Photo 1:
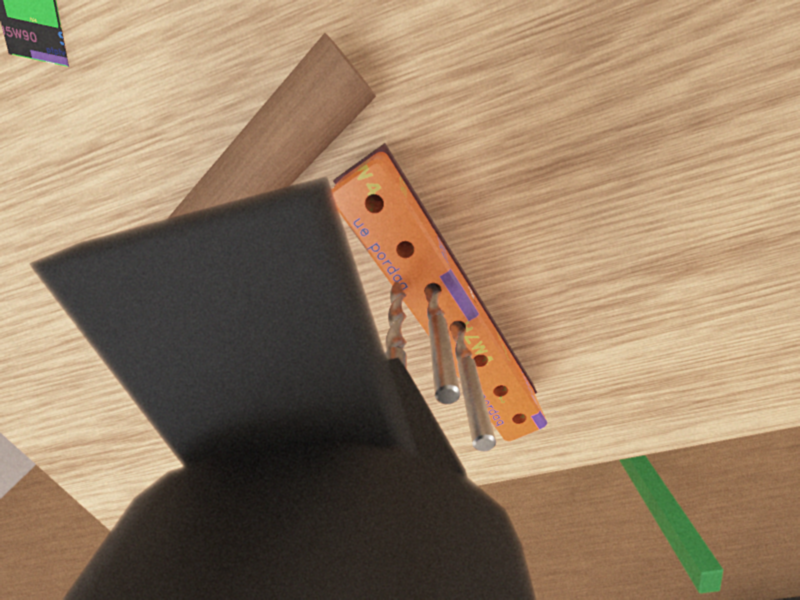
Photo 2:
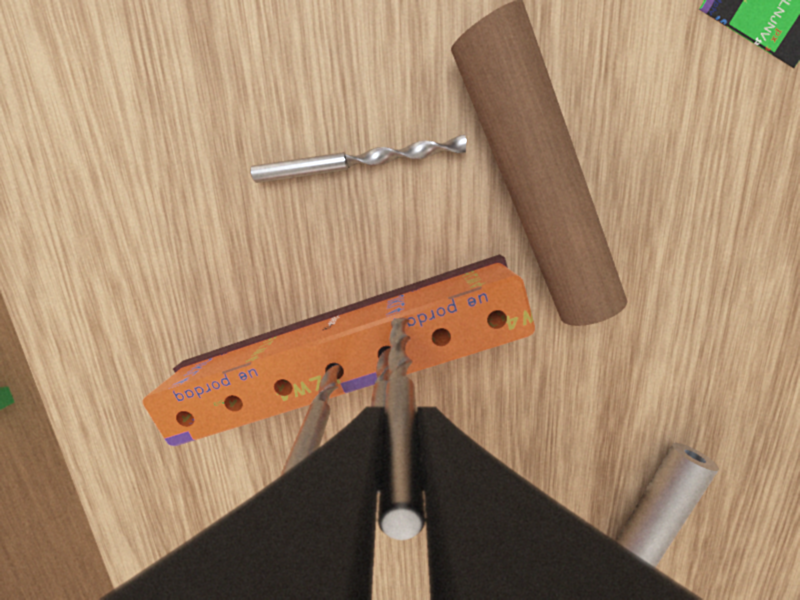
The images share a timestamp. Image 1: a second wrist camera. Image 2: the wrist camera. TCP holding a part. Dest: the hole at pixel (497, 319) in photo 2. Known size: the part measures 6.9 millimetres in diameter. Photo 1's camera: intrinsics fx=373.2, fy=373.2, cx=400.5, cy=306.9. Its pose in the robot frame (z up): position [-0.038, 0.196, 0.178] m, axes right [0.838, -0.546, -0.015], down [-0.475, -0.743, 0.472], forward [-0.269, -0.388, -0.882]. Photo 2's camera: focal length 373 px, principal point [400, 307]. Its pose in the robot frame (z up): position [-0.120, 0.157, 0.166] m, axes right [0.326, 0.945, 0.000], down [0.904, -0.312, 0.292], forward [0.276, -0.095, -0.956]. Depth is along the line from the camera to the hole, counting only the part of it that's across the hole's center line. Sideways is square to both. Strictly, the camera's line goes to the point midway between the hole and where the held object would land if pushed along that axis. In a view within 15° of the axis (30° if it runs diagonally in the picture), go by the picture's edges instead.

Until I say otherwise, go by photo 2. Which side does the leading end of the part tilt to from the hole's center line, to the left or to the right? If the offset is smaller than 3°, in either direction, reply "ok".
ok
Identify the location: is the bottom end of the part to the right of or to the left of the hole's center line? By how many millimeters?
33.5 mm left
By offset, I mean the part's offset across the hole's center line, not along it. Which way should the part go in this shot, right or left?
It should go right.
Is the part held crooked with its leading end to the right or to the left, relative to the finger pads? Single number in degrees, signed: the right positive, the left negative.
-0.3
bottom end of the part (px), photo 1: [398, 288]
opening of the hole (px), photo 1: [374, 203]
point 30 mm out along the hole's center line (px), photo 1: [366, 226]
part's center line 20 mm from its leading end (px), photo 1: [397, 311]
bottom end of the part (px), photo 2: [400, 321]
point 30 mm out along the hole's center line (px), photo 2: [522, 352]
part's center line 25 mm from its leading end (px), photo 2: [400, 349]
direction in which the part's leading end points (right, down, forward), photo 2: [0.00, -0.29, 0.96]
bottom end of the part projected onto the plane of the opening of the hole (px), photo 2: [400, 320]
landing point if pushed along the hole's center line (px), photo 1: [398, 287]
